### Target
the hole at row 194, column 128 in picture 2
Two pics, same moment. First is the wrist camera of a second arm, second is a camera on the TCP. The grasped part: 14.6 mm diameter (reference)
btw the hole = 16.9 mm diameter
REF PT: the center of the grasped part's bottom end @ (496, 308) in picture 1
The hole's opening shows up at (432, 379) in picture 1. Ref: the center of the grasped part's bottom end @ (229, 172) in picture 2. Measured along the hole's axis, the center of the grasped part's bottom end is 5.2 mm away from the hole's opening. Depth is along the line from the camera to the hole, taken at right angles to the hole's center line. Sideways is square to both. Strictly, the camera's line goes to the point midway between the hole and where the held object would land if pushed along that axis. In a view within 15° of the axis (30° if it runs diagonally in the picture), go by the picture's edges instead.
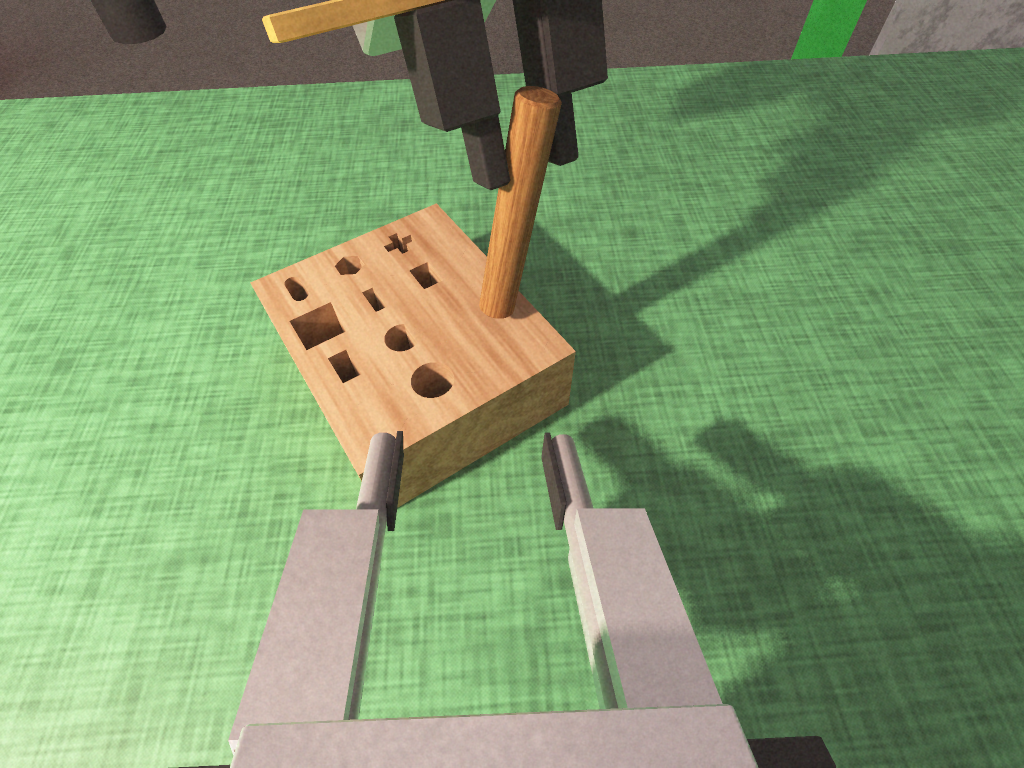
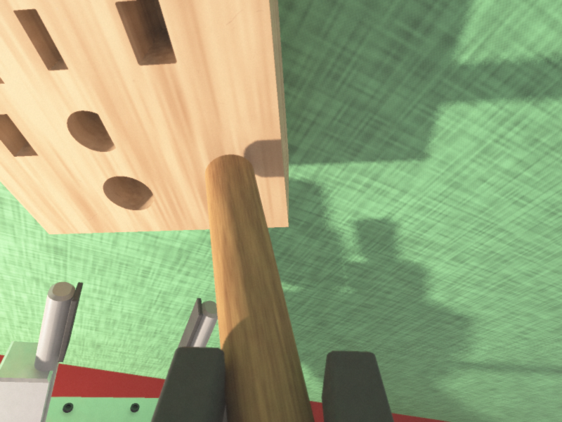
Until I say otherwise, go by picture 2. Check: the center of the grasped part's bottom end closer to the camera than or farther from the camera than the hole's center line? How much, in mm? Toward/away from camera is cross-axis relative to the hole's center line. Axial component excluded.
closer, 29.6 mm
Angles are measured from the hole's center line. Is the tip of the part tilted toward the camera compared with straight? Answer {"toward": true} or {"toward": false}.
{"toward": false}
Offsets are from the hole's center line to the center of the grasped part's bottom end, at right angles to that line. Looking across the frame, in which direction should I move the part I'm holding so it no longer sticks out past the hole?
To the left.
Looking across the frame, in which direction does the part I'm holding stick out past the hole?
To the right.
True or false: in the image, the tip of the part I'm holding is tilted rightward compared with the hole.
False
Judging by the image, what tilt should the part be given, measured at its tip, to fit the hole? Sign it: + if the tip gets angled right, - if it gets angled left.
11.1°
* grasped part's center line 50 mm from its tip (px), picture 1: (517, 200)
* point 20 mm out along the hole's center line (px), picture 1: (425, 348)
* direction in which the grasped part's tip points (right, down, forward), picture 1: [-0.17, 0.67, 0.72]
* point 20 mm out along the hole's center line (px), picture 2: (108, 240)
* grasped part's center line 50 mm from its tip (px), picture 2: (255, 327)
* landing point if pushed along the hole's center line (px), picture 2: (231, 160)
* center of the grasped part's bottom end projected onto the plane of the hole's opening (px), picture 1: (496, 316)
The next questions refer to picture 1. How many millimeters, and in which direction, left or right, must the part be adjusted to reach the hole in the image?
29.0 mm, left
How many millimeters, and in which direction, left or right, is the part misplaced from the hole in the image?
29.0 mm, right
